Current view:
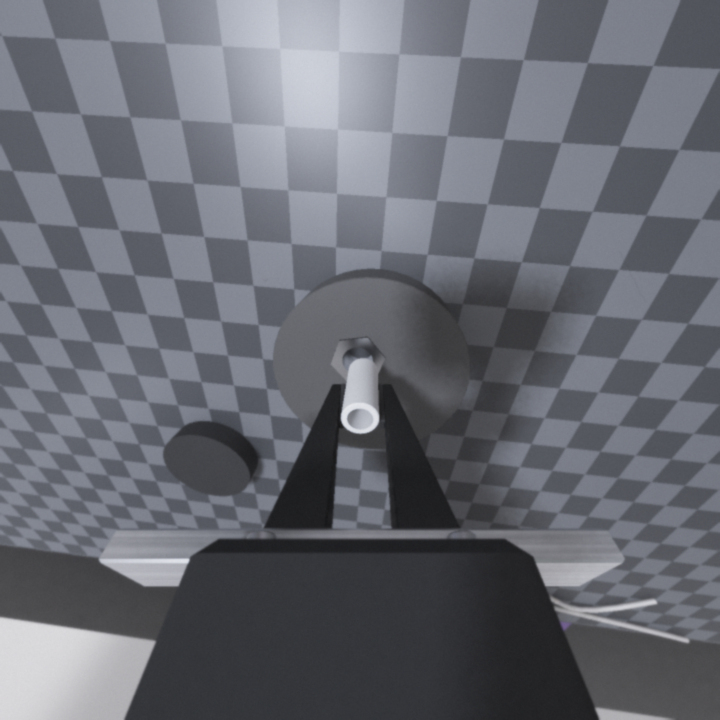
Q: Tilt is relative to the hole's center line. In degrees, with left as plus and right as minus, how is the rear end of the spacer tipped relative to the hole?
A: -3°
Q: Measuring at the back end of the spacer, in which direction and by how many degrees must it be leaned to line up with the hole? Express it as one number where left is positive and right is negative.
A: +3°
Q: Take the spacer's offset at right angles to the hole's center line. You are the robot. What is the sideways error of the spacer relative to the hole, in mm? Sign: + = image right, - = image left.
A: +3.1 mm
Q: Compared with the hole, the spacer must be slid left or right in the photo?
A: Left
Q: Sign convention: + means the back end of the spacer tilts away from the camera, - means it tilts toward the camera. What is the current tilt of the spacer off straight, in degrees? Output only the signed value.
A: -2
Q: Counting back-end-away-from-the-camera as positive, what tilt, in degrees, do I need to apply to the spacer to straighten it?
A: 2 degrees
